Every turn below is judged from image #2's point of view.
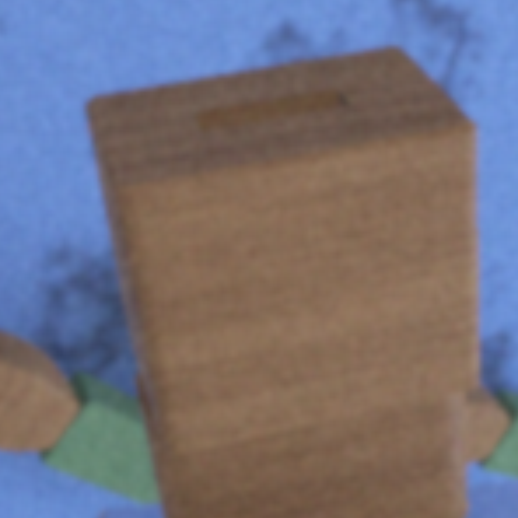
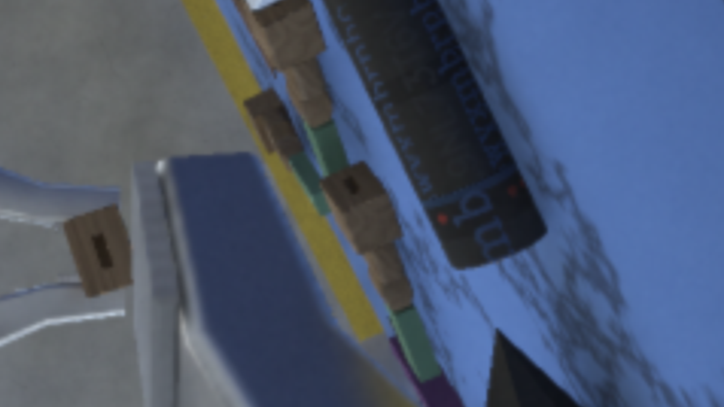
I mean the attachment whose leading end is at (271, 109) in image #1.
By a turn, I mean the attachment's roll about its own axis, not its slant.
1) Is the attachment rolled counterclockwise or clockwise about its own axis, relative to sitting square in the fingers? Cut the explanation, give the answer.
Counterclockwise

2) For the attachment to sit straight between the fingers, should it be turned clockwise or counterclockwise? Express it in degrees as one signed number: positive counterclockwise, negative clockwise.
-16.6

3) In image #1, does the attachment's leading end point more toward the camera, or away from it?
Toward
